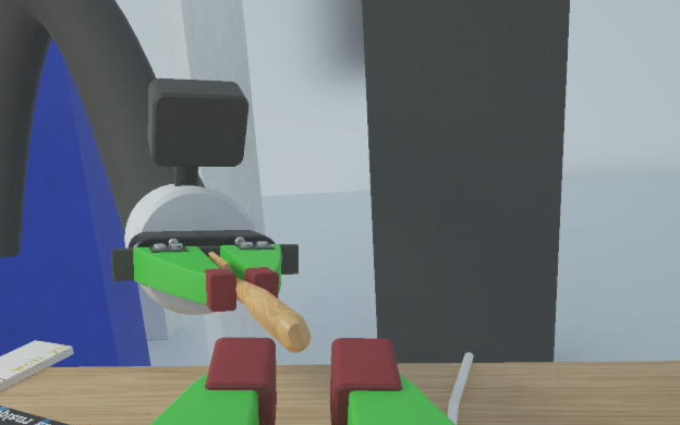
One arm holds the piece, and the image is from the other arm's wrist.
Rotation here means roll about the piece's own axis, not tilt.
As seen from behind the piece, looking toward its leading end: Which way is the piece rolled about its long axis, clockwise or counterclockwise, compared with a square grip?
Clockwise
